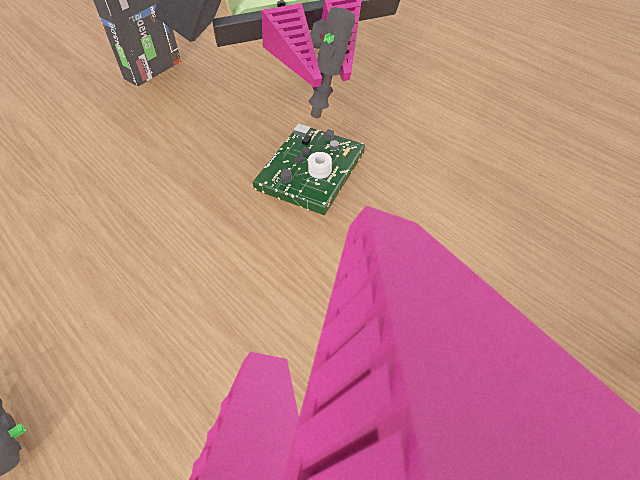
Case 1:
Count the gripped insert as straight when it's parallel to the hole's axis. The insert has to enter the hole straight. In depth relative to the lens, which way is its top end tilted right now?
Away from the lens

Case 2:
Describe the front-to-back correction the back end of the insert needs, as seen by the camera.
Leaning toward the camera

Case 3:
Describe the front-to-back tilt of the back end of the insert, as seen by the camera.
Leaning away from the camera

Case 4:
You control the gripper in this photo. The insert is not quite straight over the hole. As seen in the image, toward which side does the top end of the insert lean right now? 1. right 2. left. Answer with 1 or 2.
1

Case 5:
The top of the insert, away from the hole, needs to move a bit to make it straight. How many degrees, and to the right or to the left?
14° to the left

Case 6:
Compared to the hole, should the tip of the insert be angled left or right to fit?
Right.

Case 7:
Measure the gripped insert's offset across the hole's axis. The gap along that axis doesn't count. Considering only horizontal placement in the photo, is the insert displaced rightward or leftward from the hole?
It's displaced leftward.

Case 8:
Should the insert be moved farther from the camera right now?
No
